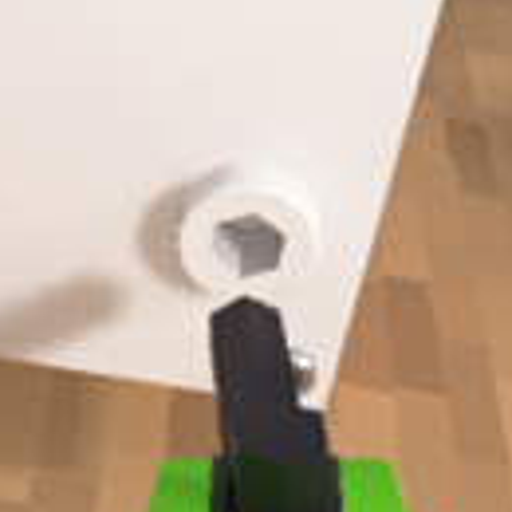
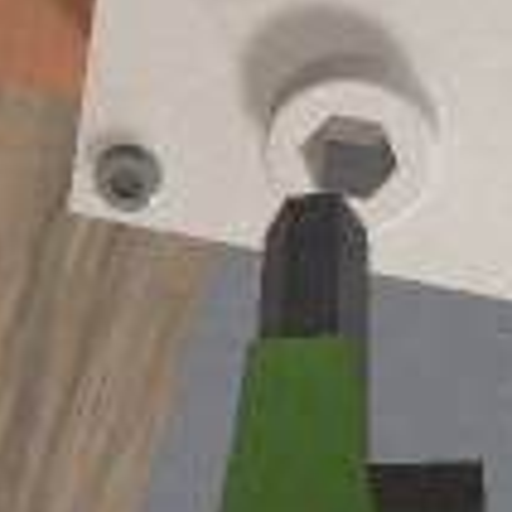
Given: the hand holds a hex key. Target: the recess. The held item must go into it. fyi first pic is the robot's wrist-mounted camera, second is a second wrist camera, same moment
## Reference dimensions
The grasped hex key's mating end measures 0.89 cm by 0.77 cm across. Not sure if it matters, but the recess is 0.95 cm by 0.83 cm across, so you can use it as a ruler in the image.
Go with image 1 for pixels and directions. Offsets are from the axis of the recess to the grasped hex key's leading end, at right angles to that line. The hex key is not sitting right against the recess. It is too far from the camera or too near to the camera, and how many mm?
Too far from the camera, by 1.7 mm.
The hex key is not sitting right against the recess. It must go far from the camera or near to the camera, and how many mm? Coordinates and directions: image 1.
Near to the camera, by 1.7 mm.
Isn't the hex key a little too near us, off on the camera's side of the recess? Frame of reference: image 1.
No
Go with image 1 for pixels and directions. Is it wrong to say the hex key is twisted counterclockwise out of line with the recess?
No
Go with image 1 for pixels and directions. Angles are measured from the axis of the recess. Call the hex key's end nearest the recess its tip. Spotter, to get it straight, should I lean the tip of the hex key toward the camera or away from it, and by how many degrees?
Toward the camera, 5°
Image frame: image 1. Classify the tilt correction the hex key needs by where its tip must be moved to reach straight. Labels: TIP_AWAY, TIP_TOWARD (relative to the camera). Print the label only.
TIP_TOWARD
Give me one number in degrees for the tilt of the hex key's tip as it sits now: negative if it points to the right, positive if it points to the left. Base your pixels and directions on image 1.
+6°
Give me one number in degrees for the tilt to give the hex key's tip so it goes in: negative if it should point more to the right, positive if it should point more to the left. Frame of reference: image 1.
-6°
